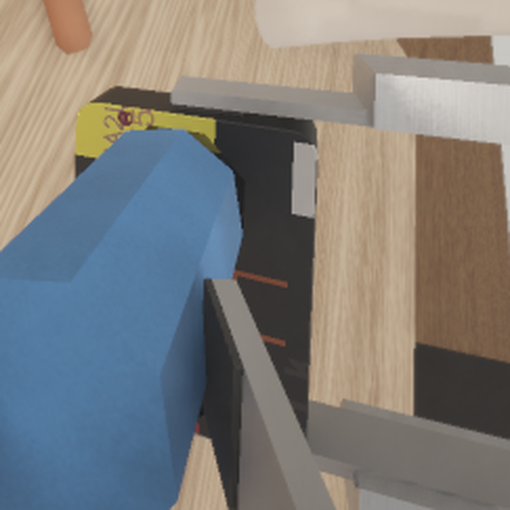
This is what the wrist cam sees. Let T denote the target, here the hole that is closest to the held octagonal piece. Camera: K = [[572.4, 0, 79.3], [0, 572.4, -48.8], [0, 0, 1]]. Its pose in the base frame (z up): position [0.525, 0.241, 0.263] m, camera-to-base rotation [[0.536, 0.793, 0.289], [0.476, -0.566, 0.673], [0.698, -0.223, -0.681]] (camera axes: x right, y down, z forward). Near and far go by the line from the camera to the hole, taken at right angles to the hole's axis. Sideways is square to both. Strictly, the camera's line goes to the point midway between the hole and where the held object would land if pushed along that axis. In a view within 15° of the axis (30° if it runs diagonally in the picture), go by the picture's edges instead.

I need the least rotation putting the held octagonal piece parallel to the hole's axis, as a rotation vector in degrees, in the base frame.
[0, 0, 0]
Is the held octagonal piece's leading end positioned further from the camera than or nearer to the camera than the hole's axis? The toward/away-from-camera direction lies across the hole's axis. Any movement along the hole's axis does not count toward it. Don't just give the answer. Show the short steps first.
Leading end at [164, 202], hole at [174, 196]
Gap along the axis ≈ 12.5 mm
Pushed straight in, it lands at [175, 184]
Its miss has a component of 10.7 px nearer to the camera
Scale that way ≈ 3.35 px/mm
Offset = 10.7 / 3.35 = 3.2 mm
Answer: Nearer
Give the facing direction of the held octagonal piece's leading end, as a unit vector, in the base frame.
[0.47, 0.80, -0.37]
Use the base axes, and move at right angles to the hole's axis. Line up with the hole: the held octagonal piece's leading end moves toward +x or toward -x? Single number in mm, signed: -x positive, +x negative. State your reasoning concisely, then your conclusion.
Move to the right ≈ 1.4 mm, along [0.72, -0.10, 0.69]
Move further from the camera ≈ 3.2 mm, along [0.51, -0.59, -0.62]
x: 1.4 × 0.72 + 3.2 × 0.51 = 2.6 mm
Answer: -2.6
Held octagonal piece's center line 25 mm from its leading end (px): [137, 247]
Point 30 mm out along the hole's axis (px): [145, 247]
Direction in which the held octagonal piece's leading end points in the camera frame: [0.37, 0.01, 0.93]
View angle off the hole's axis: 26 degrees
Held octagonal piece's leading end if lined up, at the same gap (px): [163, 215]
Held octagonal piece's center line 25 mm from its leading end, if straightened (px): [137, 247]
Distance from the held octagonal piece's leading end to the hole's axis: 3.5 mm
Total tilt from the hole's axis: 0 degrees
